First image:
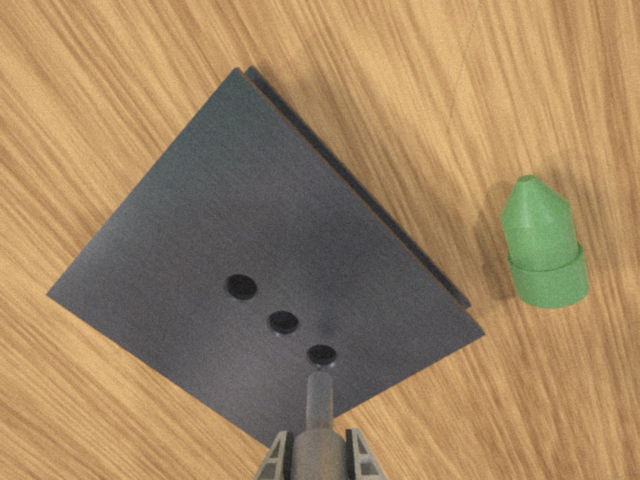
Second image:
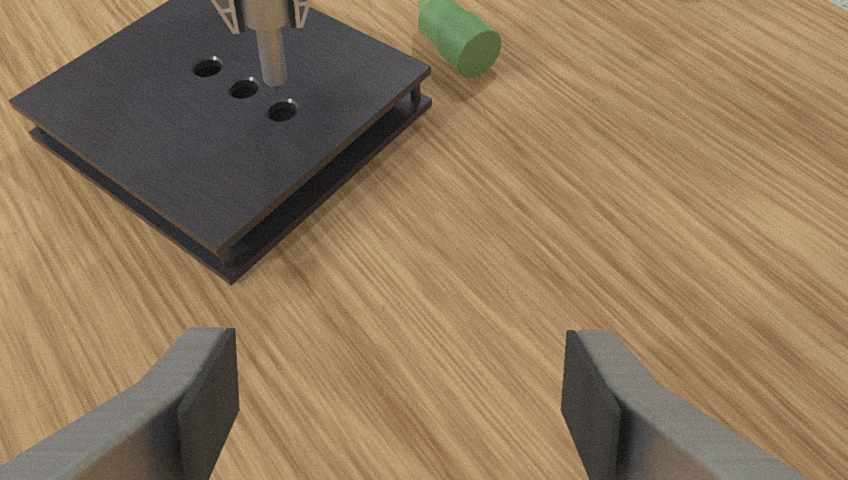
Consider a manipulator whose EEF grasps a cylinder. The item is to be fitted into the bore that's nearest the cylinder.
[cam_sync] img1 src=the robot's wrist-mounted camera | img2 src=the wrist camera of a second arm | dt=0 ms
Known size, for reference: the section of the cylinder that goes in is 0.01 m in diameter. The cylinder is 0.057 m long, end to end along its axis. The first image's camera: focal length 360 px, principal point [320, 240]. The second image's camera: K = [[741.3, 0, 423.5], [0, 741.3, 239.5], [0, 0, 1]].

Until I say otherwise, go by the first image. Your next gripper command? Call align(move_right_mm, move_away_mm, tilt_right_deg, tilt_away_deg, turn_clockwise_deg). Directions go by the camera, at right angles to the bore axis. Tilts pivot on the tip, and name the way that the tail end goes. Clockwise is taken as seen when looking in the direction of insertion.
align(0.4, 2.2, -4, 3, 0)
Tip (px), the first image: [319, 369]
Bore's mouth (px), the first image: [322, 356]
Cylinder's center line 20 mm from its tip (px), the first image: [319, 408]
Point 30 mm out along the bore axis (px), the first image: [316, 415]
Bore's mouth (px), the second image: [281, 109]
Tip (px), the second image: [276, 90]
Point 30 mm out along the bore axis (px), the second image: [268, 55]
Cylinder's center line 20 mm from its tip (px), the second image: [271, 51]
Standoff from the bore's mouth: 9.5 mm
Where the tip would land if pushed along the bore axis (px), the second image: [281, 106]
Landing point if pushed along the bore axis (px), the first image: [321, 353]
